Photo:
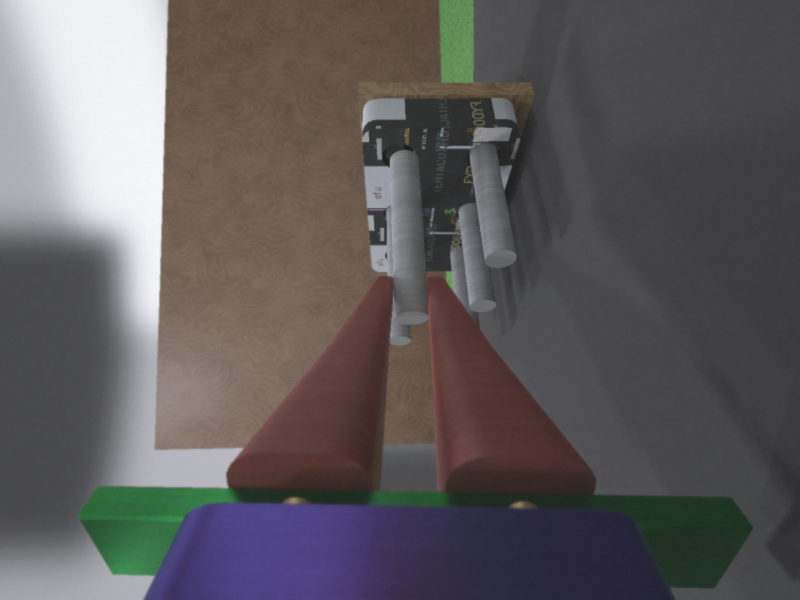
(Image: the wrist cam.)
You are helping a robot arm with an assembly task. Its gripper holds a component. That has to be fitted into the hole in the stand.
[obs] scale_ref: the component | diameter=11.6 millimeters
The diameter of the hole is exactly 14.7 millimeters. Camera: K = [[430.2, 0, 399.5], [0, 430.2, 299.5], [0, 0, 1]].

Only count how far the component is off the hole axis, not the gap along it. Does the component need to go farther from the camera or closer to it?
Farther from the camera, by 8.3 mm.
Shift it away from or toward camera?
Away
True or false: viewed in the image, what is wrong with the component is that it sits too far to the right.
True
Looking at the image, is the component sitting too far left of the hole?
No
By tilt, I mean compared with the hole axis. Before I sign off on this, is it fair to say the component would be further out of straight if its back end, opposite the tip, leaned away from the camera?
Yes
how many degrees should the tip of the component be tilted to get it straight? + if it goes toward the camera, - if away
-5°
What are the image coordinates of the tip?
(404, 160)
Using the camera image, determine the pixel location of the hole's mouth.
(399, 157)
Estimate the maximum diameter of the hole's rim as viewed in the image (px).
34
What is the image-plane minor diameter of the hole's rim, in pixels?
26
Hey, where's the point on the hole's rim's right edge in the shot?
(416, 156)
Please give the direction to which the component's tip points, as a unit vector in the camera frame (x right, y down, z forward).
[-0.03, -0.91, 0.42]
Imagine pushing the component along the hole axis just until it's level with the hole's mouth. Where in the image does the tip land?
(403, 141)
